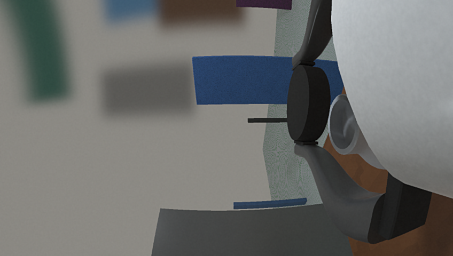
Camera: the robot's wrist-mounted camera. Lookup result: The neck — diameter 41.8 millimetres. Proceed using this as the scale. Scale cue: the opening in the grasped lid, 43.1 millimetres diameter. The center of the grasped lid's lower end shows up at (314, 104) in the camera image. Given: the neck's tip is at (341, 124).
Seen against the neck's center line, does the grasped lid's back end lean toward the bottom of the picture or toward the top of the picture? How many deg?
up, 4°

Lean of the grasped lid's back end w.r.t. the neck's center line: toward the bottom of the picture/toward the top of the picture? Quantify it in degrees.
up, 4°

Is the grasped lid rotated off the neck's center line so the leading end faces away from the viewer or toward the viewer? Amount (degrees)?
toward, 3°

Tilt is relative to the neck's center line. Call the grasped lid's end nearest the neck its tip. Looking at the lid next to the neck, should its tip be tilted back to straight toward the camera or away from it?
Its tip should be tilted back away from the camera.

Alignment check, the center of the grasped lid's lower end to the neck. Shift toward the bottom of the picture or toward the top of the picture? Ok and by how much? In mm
down, 13.0 mm
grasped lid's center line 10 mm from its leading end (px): (300, 102)
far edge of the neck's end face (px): (328, 123)
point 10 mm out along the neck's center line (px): (329, 124)
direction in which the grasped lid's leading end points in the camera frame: [1.00, 0.07, -0.05]
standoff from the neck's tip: 22.2 mm
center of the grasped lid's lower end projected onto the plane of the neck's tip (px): (343, 105)
